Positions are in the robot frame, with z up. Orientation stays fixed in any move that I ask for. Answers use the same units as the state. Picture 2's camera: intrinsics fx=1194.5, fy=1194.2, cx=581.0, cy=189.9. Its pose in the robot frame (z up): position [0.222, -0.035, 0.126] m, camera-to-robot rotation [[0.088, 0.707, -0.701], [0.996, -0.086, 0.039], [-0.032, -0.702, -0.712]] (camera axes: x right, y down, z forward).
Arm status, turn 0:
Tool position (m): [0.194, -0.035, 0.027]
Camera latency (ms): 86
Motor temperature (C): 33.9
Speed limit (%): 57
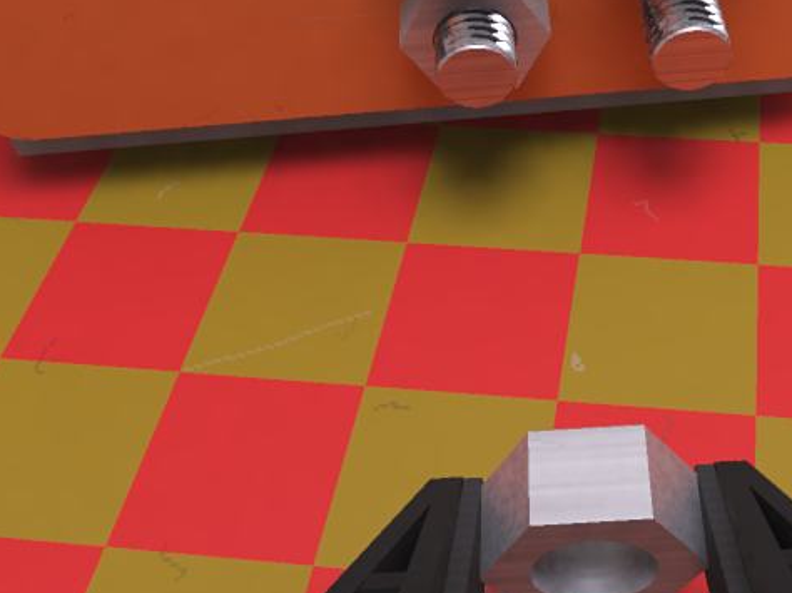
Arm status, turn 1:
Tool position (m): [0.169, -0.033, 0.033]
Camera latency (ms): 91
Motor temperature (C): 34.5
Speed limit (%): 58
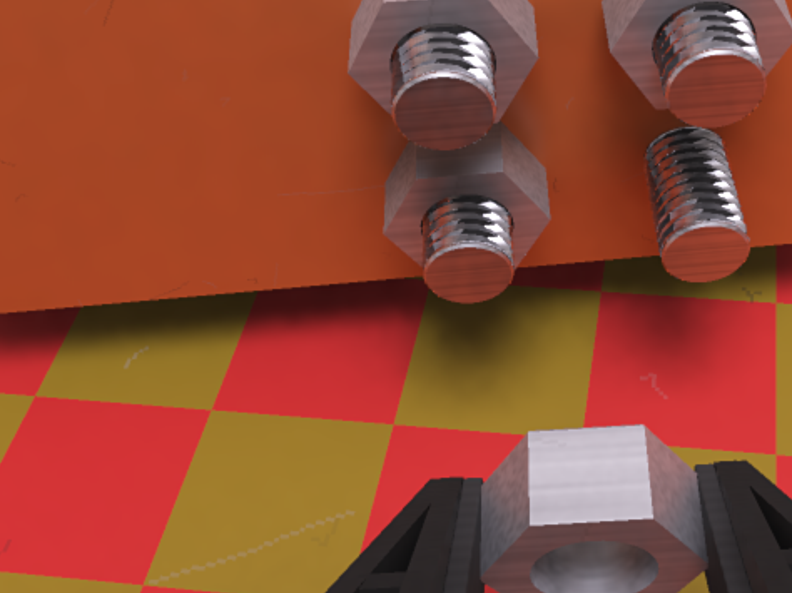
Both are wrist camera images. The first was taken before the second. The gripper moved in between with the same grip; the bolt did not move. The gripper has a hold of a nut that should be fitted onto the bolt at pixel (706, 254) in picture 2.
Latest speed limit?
58%
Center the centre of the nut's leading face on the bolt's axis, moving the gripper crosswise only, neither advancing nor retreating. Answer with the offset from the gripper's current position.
[0.000, 0.015, -0.008]
